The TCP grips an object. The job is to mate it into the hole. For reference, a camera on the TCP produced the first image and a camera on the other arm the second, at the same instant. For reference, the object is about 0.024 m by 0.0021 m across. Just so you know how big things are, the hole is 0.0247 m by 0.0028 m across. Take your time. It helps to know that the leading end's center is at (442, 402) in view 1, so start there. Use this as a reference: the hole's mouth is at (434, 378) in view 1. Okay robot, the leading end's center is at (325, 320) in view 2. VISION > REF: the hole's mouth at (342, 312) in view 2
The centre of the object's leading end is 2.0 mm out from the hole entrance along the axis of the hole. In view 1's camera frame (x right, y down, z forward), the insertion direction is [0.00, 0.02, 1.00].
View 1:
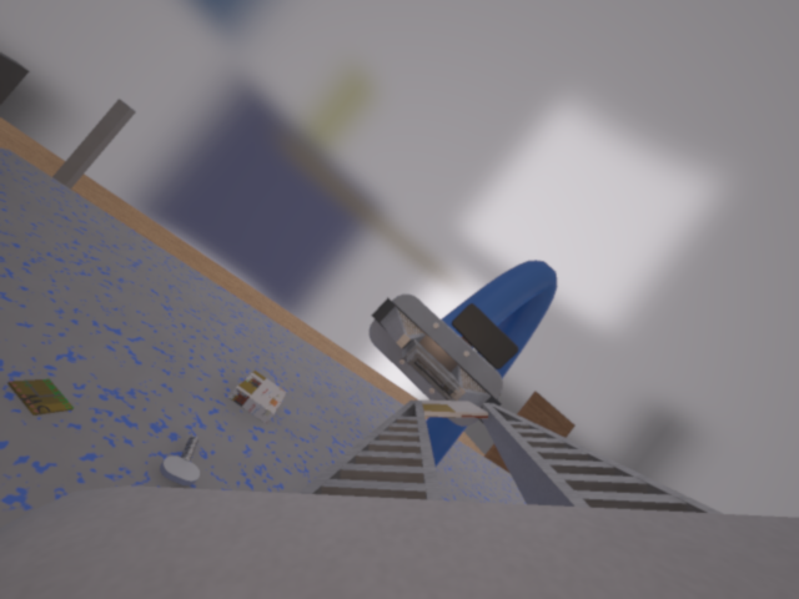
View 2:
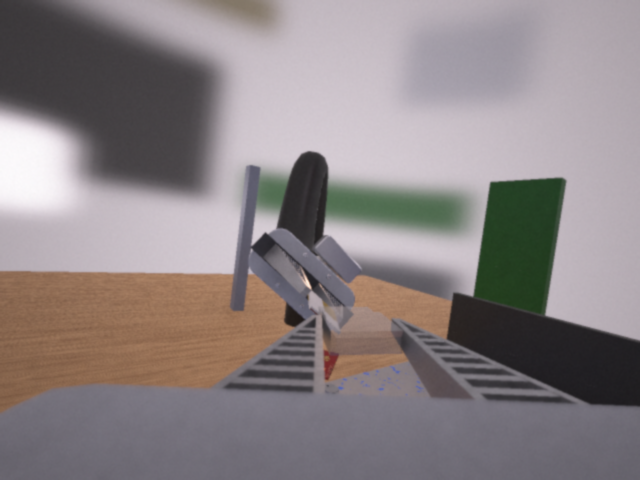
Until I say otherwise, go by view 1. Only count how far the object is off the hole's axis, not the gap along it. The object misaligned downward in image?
Yes

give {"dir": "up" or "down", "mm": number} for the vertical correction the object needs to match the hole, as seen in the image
{"dir": "up", "mm": 10.7}

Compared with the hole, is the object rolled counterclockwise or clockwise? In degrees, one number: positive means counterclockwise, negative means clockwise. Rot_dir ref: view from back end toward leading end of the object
41

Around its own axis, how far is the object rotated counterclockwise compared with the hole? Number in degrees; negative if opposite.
41

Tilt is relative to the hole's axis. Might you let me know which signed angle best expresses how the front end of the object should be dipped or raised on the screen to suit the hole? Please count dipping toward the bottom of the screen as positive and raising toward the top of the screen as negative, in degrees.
-8°

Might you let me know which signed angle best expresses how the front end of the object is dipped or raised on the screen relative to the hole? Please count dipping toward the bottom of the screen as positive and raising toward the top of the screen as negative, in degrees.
+8°

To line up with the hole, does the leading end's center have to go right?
no

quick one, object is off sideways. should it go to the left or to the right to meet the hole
to the left
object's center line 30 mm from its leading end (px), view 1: (455, 413)
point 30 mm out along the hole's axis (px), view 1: (442, 394)
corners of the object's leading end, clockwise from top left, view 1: (416, 399), (468, 401), (468, 406), (416, 404)
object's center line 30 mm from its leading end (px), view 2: (320, 301)
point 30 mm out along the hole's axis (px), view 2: (332, 299)
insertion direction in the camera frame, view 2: [0.15, 0.04, -0.99]
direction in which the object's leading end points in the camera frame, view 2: [0.08, 0.16, -0.98]
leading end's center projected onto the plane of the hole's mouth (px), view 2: (325, 321)
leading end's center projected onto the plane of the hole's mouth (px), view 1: (442, 401)

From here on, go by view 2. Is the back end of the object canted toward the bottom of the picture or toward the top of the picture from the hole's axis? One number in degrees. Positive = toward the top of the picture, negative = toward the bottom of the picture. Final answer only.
7

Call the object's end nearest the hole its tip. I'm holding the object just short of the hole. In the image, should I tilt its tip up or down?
Up

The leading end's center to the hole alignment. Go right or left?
right

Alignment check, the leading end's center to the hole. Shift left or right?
right
